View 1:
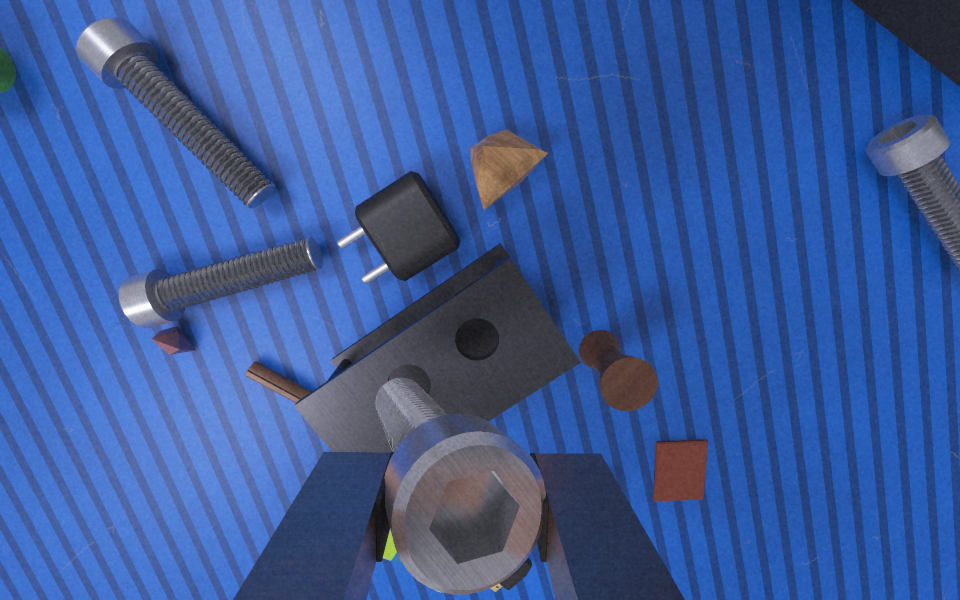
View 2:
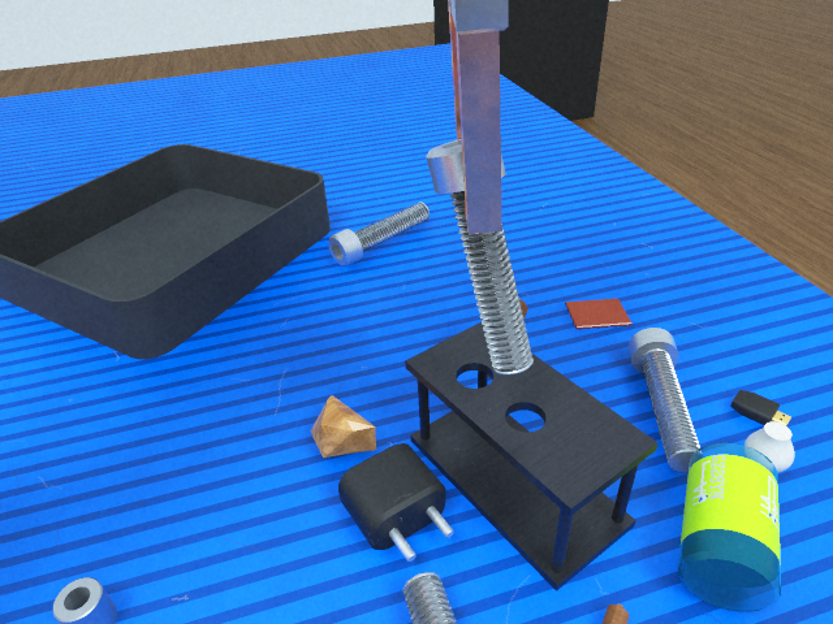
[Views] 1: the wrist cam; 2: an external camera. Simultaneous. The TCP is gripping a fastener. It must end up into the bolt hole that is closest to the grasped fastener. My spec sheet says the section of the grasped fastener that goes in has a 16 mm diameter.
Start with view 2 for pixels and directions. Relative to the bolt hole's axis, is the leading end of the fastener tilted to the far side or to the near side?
Near side
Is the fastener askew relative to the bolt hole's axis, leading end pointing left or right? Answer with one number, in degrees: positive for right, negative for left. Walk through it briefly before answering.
Leading end at [513, 365]
50 mm back along its center line: [484, 242]
If it were straight, that would be at [520, 253]
The difference has a component of 38.8 px left
At about 2.92 px/mm, that's 38.8 / 2.92 = 13.3 mm
Its back end leans asin(13.3 / 50) = 15° that way, so its leading end points right
Final answer: 15
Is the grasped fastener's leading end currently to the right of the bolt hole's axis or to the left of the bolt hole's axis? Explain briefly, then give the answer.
Leading end at [513, 365], bolt hole at [525, 416]
Gap along the axis ≈ 28.2 mm
Pushed straight in, it lands at [509, 416]
Its miss has a component of 15.7 px left
Scale that way ≈ 2.48 px/mm
Offset = 15.7 / 2.48 = 6.3 mm
Final answer: Left
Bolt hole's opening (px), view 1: [408, 384]
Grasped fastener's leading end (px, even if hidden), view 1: [399, 401]
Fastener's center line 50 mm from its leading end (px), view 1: [429, 446]
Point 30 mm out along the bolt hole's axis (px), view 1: [397, 421]
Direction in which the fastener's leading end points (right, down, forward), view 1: [-0.29, 0.01, 0.96]
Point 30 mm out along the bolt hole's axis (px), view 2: [530, 361]
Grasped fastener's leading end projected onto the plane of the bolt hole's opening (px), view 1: [409, 369]
